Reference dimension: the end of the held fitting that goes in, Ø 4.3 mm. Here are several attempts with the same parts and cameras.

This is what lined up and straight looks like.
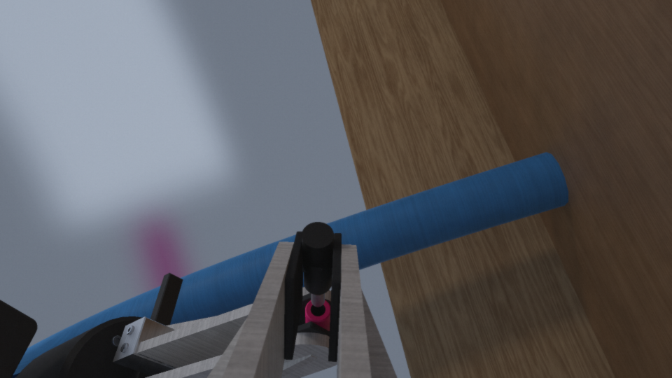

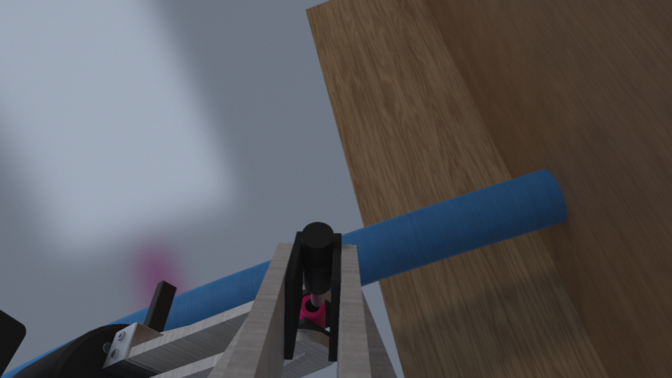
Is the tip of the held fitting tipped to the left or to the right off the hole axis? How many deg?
0°
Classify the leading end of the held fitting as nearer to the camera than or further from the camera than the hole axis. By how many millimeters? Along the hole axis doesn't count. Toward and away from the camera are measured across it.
0 mm
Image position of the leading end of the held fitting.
(318, 300)
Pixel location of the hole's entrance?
(312, 305)
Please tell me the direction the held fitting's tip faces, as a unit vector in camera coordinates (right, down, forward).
[-0.03, 0.66, 0.75]
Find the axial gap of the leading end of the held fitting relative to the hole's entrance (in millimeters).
2 mm

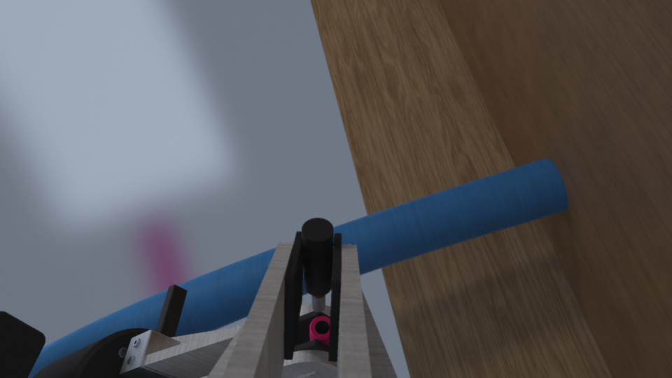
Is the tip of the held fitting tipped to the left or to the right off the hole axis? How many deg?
0°
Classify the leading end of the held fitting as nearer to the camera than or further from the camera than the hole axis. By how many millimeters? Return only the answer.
Further, 1 mm
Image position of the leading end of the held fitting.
(318, 306)
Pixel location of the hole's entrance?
(322, 327)
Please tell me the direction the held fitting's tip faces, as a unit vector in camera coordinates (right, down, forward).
[-0.02, 0.74, 0.67]
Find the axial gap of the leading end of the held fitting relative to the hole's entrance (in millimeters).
13 mm

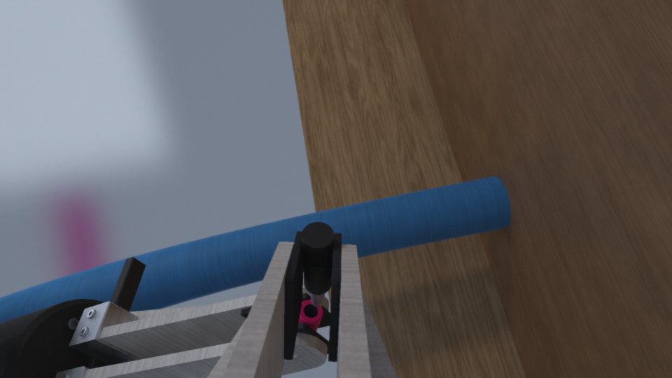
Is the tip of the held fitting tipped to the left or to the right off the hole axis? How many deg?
Right, 10°
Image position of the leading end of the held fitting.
(318, 300)
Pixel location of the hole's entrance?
(310, 310)
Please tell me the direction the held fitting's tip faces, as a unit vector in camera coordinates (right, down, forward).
[-0.03, 0.66, 0.75]
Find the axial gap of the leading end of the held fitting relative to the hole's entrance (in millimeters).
8 mm
